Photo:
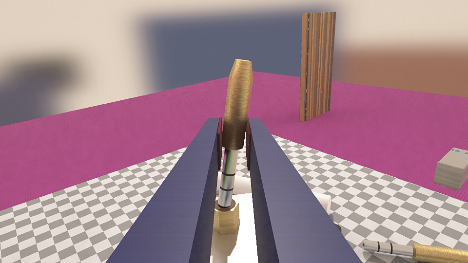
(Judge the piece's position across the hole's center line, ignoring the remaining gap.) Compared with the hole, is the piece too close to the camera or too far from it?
Too close
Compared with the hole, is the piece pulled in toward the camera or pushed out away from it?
Pulled in
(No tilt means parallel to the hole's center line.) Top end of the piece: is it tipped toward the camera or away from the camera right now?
away
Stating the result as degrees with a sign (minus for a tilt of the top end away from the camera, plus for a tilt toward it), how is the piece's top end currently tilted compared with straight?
-4°
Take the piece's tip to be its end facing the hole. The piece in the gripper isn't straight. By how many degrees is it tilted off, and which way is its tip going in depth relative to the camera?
4°, tip toward the camera
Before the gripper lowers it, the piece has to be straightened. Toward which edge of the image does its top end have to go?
Left
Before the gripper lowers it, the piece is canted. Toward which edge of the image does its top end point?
Right
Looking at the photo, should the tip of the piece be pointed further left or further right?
It should be pointed further right.
